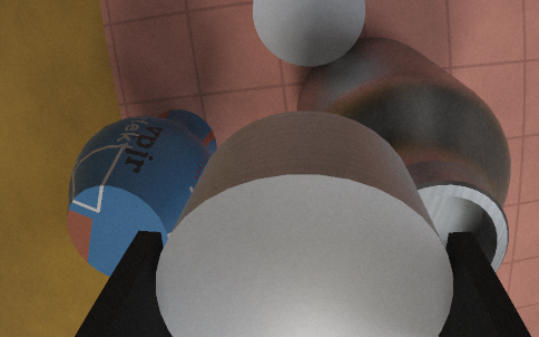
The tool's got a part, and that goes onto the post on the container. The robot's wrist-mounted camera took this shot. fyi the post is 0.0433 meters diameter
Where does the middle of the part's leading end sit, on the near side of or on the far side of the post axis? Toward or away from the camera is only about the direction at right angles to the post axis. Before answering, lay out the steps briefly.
Leading end at (305, 217), post at (435, 254)
Gap along the axis ≈ 10.5 mm
Pushed straight on, it lands at (305, 195)
Its miss has a component of 89.7 px to the near side
Scale that way ≈ 3.34 px/mm
Offset = 89.7 / 3.34 = 26.9 mm
=> Near side
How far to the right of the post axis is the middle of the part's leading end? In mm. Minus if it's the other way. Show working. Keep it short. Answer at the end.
Leading end at (305, 217), post at (435, 254)
Gap along the axis ≈ 10.5 mm
Pushed straight on, it lands at (305, 195)
Its miss has a component of 111.9 px left
Scale that way ≈ 3.99 px/mm
Offset = 111.9 / 3.99 = 28.0 mm
=> -28.0
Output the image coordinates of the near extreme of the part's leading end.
(273, 114)
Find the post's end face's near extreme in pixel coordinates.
(423, 188)
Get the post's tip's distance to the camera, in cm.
12.4 cm
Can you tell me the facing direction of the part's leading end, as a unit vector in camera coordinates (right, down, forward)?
[0.00, -0.27, 0.96]
